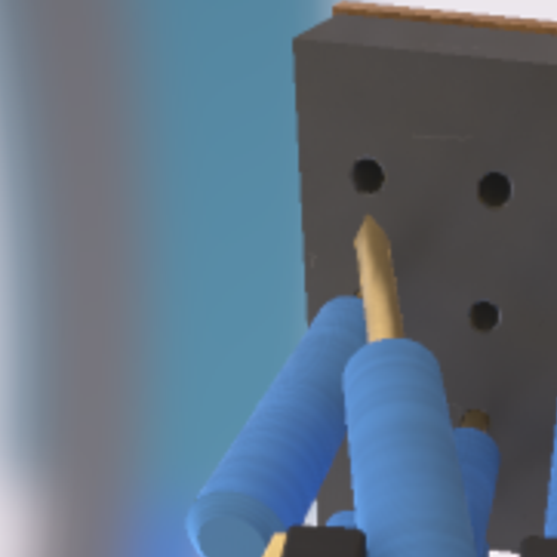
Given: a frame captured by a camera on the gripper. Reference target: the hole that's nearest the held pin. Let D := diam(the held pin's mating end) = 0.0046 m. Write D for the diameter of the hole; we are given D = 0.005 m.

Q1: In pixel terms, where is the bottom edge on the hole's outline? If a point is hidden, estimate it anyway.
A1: (369, 193)
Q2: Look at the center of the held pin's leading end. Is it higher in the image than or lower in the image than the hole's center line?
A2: lower
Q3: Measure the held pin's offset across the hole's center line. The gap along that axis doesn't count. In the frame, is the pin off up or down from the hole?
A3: down
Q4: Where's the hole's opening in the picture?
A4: (368, 176)
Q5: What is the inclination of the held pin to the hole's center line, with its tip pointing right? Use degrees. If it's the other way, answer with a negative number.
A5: -15
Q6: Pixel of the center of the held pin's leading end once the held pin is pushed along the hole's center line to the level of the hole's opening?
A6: (386, 190)
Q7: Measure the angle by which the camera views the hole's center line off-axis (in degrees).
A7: 19
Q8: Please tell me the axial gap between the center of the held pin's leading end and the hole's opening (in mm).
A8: 13.6
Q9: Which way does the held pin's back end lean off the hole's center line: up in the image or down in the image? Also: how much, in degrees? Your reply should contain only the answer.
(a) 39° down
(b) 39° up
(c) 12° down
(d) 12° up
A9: c
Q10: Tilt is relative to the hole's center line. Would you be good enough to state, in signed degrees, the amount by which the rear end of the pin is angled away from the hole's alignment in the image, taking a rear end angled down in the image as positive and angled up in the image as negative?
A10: +12°
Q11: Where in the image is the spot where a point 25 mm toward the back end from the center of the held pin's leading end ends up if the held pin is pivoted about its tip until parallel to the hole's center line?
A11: (325, 277)
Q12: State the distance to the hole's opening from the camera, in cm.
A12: 15.4 cm
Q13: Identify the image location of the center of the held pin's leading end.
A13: (368, 216)
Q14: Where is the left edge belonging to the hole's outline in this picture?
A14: (352, 176)
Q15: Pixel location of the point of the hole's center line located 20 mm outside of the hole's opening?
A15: (337, 215)
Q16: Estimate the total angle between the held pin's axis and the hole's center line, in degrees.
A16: 20
